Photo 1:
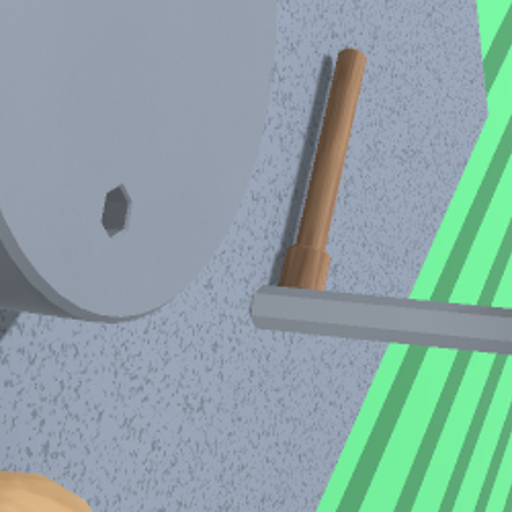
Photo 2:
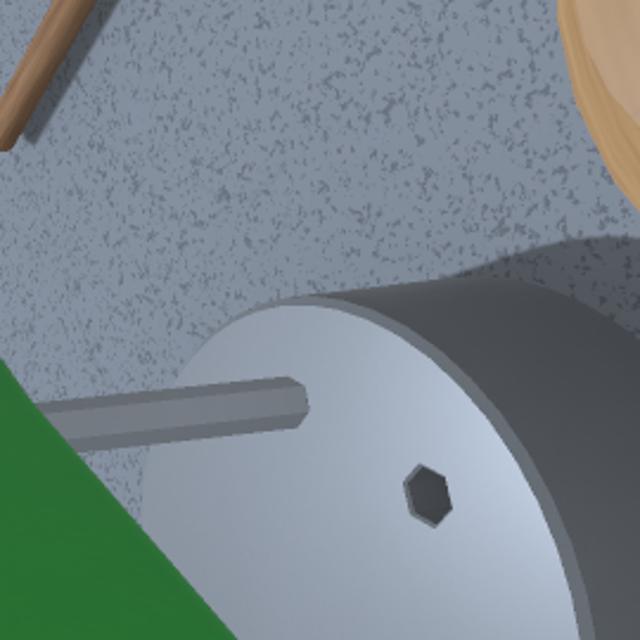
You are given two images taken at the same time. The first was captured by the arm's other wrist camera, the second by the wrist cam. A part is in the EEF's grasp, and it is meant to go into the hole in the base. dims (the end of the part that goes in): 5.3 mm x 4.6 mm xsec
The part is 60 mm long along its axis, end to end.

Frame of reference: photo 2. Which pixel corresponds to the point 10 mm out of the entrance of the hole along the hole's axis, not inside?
(347, 509)

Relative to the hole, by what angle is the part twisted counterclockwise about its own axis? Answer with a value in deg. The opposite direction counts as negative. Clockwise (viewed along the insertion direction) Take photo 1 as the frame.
-1

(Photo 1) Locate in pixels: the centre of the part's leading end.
(256, 306)

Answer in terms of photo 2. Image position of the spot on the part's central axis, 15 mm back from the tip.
(161, 416)

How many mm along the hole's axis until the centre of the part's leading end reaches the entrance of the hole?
16 mm

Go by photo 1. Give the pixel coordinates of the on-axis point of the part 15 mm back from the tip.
(378, 318)

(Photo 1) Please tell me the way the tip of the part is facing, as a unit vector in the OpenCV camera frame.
[-0.97, -0.09, 0.23]

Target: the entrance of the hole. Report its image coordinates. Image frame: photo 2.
(427, 495)

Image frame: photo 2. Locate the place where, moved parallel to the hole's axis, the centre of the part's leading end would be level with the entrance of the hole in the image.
(421, 383)

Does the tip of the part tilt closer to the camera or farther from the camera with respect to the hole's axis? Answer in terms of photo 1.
Closer

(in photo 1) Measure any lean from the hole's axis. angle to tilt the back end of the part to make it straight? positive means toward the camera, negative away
+4°

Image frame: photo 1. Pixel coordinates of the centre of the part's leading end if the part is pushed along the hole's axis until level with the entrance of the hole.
(140, 291)

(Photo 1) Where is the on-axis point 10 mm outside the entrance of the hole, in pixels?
(194, 221)

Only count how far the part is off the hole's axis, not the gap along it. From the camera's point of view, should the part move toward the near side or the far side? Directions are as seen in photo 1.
Toward the near side.

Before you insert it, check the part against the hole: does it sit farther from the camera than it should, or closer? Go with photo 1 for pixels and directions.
Farther

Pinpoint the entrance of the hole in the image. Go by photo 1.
(117, 212)

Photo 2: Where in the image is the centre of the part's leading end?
(295, 401)
